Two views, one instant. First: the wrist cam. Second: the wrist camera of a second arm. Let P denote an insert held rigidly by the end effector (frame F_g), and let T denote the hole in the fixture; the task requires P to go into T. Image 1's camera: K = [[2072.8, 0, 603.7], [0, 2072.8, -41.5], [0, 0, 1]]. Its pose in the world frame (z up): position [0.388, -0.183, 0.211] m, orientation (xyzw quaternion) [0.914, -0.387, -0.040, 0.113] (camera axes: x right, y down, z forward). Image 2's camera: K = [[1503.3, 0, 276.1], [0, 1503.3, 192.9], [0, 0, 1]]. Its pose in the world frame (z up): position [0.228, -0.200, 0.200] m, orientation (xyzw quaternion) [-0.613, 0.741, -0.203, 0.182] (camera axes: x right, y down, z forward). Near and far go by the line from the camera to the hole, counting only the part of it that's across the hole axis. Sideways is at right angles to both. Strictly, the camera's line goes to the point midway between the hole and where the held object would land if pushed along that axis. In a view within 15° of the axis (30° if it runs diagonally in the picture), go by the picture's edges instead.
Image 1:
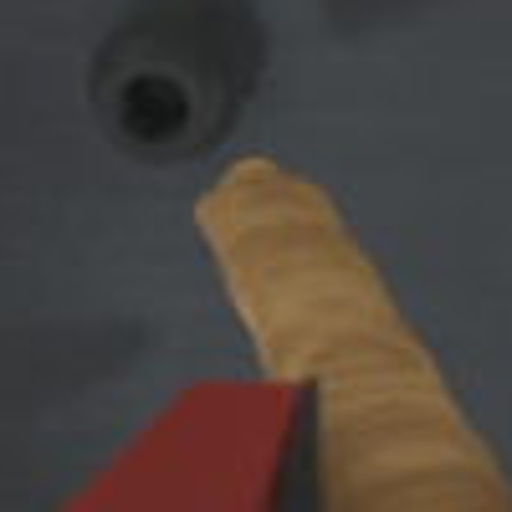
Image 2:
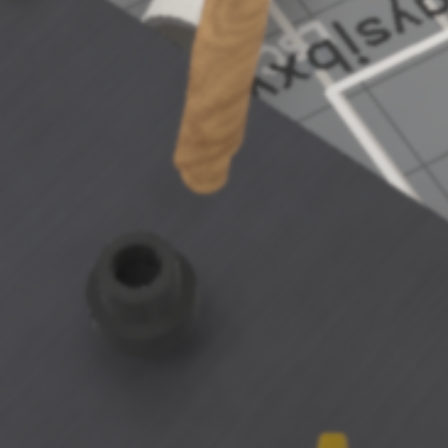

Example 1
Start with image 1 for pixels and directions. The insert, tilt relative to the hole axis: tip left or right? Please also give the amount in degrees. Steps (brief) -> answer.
Tip at (251, 186)
50 mm back along its center line: (394, 451)
If it were straight, that would be at (128, 467)
The difference has a component of 228.8 px right
At about 16.16 px/mm, that's 228.8 / 16.16 = 14.2 mm
Its back end leans asin(14.2 / 50) = 16° that way, so its tip points left
Answer: left, 16°
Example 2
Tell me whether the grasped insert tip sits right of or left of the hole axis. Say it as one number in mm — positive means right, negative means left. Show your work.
Tip at (251, 186), hole at (152, 109)
Gap along the axis ≈ 9.9 mm
Pushed straight in, it lands at (268, 147)
Its miss has a component of 120.0 px right
Scale that way ≈ 11.36 px/mm
Offset = 120.0 / 11.36 = 10.6 mm
Answer: 10.6
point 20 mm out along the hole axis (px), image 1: (103, 187)
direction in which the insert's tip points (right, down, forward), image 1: [-0.33, -0.23, 0.91]
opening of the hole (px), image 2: (136, 264)
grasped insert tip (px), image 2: (202, 180)
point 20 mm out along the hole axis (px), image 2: (118, 179)
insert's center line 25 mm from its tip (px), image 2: (234, 16)
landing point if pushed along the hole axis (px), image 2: (207, 221)
